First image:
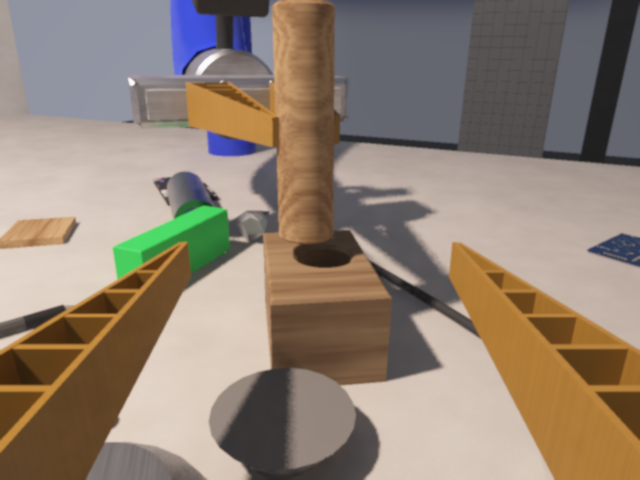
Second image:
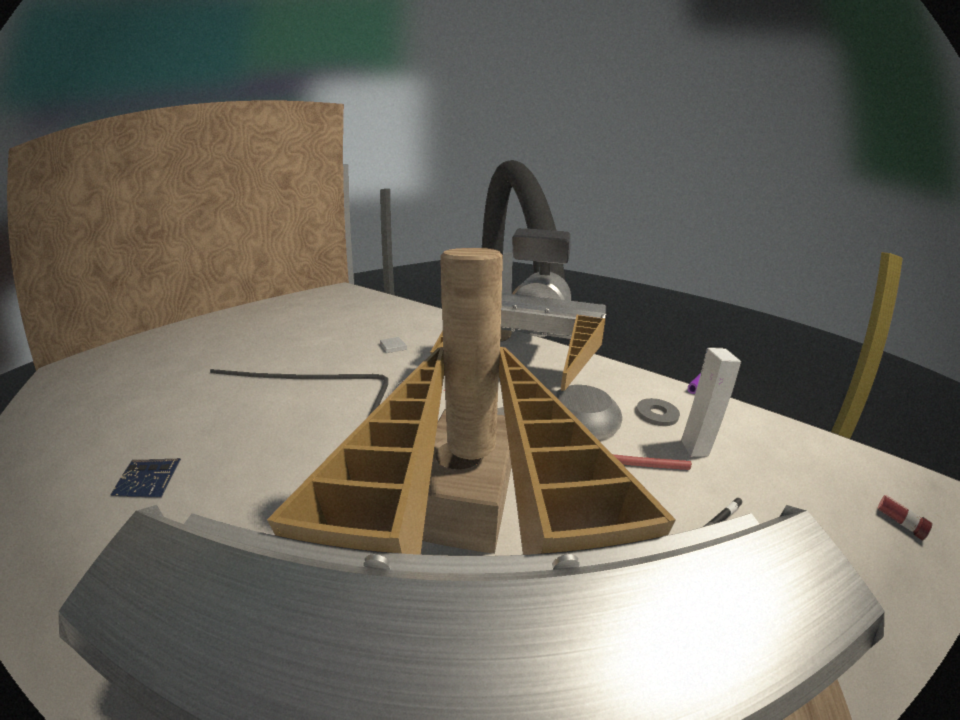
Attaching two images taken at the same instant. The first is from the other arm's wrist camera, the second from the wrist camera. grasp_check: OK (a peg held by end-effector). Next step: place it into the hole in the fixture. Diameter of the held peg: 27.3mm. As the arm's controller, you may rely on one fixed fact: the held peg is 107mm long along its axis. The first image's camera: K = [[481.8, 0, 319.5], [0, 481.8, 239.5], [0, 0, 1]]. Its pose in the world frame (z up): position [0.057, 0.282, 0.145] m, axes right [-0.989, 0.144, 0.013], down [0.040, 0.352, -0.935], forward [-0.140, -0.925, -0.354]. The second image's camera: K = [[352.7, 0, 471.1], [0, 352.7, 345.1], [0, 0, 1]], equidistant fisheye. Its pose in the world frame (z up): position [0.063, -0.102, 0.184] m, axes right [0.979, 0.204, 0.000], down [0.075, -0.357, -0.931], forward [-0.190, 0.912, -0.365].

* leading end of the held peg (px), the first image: x=306, y=236
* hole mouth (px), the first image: x=324, y=255
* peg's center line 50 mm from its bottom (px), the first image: x=305, y=135
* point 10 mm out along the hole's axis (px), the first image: x=324, y=236
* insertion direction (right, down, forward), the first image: [-0.01, 0.94, 0.35]
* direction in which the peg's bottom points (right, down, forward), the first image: [0.00, 0.95, 0.32]
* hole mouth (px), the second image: x=458, y=451
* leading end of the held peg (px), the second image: x=471, y=445
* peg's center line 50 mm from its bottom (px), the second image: x=471, y=366
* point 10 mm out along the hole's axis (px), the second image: x=458, y=438
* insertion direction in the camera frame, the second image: [0.00, 0.93, 0.36]
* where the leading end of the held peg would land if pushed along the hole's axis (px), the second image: x=471, y=457
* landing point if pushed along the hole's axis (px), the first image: x=306, y=253
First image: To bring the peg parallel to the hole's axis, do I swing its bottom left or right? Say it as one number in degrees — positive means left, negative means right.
+1
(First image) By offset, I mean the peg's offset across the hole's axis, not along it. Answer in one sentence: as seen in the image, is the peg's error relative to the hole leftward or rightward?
Its error is leftward.
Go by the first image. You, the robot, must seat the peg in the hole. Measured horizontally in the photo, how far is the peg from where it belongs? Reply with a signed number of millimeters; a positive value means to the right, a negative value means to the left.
-9.1 mm
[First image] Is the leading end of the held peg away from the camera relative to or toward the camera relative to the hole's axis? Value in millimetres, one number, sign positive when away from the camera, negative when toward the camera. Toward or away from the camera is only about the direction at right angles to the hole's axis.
+2.4
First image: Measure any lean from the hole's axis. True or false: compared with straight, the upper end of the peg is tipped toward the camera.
False
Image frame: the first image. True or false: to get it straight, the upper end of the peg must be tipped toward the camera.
True
